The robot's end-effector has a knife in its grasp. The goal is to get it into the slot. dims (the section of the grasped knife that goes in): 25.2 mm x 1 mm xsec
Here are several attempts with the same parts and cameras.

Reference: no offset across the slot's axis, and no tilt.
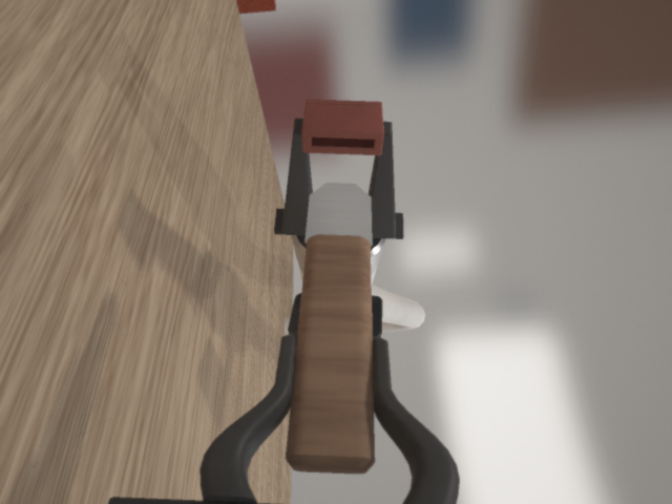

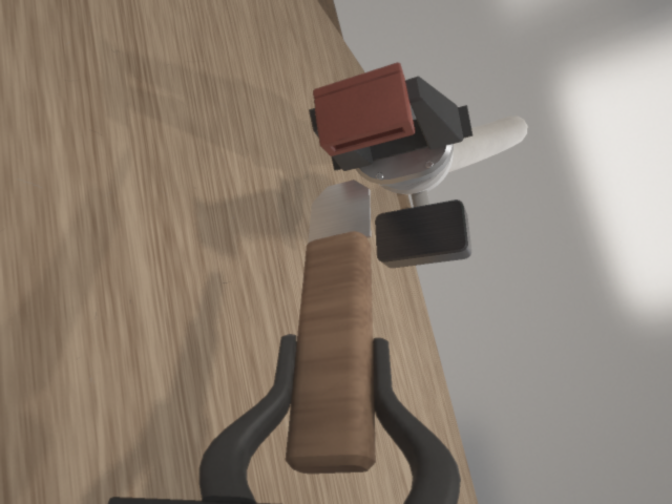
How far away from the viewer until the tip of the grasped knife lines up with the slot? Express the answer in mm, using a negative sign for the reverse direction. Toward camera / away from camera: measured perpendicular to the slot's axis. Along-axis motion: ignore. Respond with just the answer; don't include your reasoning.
-8.4
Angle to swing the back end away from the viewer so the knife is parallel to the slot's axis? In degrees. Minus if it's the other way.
28
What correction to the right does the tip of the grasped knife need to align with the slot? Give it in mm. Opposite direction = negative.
13.5
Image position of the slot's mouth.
[367, 140]

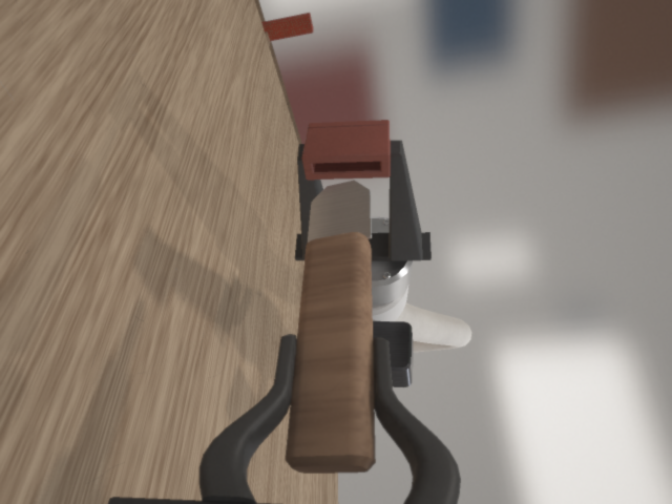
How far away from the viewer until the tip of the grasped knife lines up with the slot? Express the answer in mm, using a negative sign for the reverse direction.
-2.0
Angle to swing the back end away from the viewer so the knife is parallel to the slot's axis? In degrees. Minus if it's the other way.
-1
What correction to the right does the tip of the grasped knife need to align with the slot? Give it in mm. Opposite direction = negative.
1.8
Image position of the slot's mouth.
[346, 167]
